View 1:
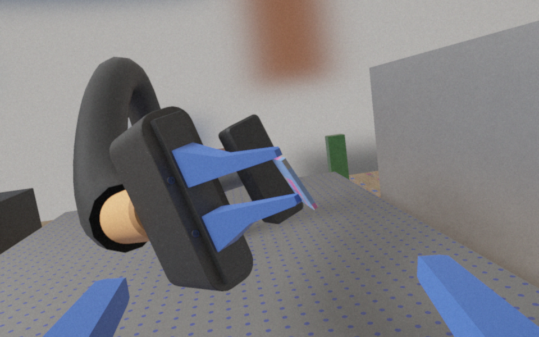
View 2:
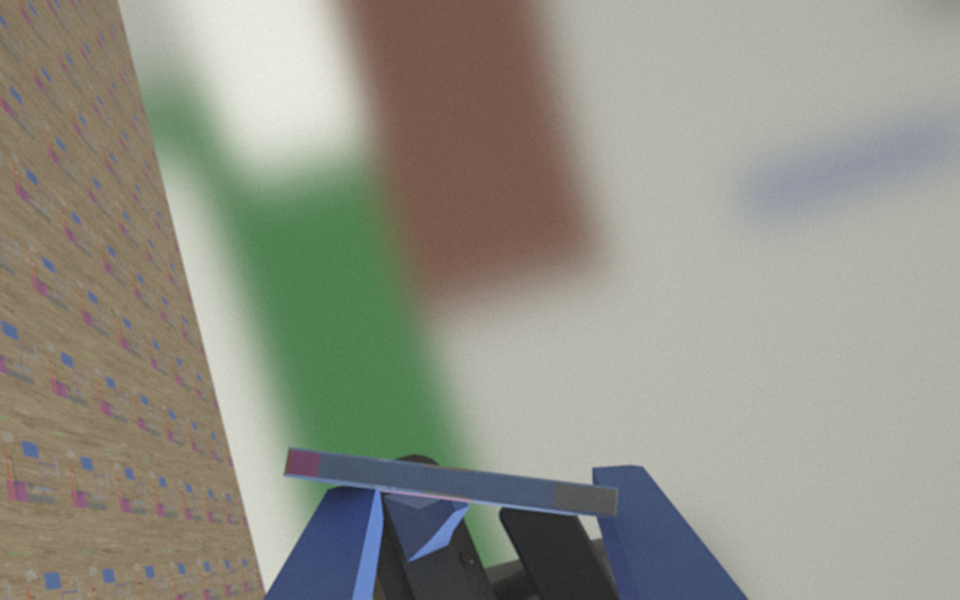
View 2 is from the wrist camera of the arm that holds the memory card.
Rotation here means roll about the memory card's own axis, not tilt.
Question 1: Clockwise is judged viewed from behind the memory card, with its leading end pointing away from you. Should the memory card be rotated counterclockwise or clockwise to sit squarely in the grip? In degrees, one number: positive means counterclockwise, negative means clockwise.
11
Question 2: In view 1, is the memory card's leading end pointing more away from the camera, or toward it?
Toward
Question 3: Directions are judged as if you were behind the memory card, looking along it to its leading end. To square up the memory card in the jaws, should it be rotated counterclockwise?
Yes
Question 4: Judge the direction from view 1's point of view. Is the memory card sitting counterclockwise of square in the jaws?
Yes
